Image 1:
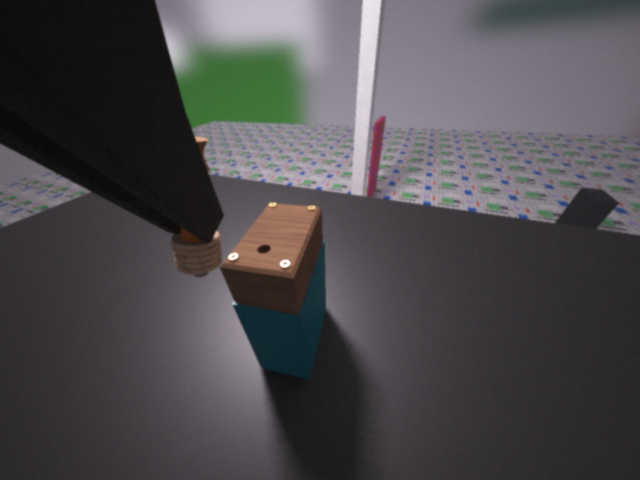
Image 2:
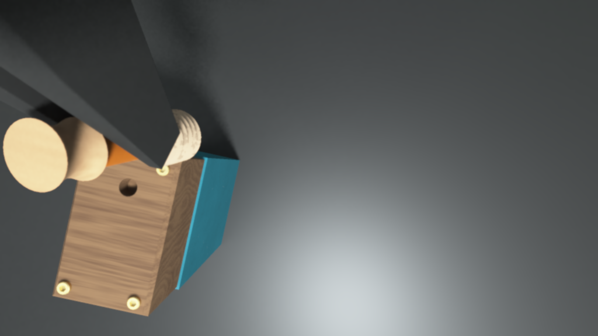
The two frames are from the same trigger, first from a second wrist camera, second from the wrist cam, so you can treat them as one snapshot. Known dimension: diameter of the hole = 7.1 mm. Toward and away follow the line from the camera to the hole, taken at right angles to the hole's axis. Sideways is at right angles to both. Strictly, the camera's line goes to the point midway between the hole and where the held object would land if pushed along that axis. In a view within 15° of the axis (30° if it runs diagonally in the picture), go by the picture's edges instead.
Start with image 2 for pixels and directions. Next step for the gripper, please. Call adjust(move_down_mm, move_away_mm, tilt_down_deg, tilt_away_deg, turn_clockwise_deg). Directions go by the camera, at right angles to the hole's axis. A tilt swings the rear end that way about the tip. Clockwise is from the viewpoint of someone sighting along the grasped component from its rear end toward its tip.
adjust(20.6, 23.5, -10, -10, 0)
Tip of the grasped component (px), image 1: [201, 272]
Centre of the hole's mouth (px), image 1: [263, 248]
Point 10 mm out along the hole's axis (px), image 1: [260, 233]
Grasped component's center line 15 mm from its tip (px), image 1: [197, 243]
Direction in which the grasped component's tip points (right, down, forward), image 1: [-0.13, 0.87, 0.48]
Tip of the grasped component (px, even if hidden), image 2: [186, 134]
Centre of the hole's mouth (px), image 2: [127, 187]
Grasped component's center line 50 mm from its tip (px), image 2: [61, 152]
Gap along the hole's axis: 3.9 mm
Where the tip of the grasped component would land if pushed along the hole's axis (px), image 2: [189, 135]
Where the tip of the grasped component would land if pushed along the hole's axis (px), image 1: [204, 278]
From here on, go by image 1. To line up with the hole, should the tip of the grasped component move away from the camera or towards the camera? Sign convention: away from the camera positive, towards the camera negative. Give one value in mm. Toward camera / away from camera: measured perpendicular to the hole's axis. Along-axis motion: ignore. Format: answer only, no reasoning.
6.2
